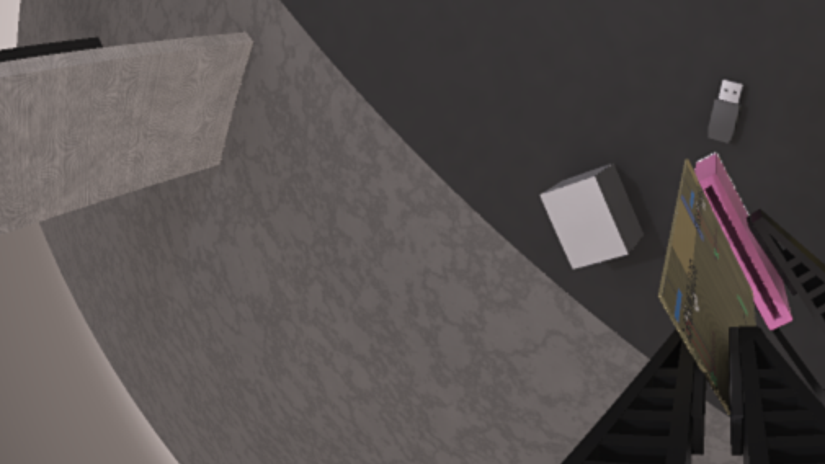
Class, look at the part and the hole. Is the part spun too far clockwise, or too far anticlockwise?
clockwise
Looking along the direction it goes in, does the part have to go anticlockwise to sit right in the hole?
Yes
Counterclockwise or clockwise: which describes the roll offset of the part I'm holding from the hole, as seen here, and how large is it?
Clockwise, 3°.
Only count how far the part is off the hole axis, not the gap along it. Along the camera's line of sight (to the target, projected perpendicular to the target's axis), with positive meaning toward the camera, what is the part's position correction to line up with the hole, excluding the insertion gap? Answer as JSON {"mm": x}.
{"mm": -12.7}
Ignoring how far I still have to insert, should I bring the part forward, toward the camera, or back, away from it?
I should bring it back.
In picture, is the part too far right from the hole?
No
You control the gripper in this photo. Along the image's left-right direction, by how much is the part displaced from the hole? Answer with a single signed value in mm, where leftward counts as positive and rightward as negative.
+7.5 mm
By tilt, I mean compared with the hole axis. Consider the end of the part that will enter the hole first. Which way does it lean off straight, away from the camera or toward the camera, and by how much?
Toward the camera, 6°
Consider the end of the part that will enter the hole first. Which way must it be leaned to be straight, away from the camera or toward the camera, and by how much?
Away from the camera, 6°
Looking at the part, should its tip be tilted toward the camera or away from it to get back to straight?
away
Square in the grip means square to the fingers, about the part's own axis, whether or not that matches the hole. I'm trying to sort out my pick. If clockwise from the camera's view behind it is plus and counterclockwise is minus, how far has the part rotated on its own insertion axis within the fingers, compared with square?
-24°
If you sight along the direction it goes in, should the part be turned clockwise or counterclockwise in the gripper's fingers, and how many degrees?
Clockwise, 24 degrees
